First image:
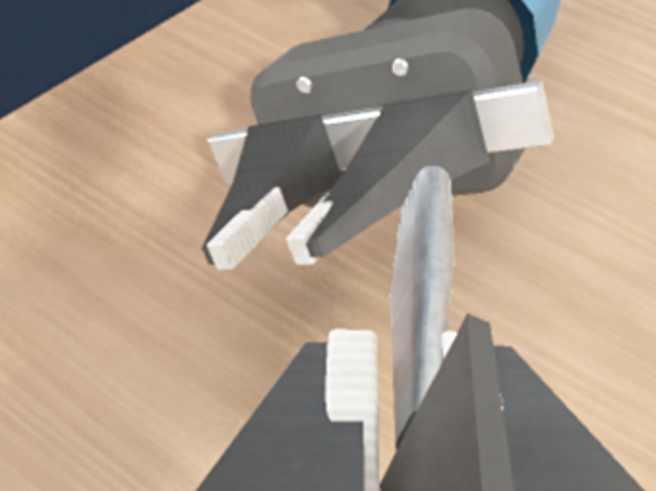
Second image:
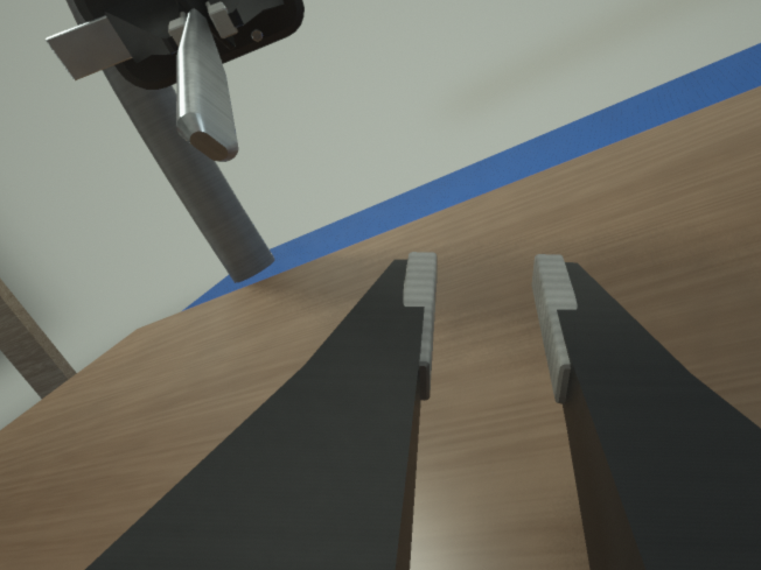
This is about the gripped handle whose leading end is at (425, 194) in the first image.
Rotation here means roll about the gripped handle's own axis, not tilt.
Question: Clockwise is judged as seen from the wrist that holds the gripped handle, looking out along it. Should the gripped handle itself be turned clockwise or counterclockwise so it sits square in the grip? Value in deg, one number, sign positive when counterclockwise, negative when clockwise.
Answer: 21.7
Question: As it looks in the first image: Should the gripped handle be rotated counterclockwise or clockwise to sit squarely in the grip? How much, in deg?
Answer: 21.7 deg counterclockwise
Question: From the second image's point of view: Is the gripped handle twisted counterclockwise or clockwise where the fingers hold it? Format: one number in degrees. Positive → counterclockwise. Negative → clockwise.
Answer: 21.7
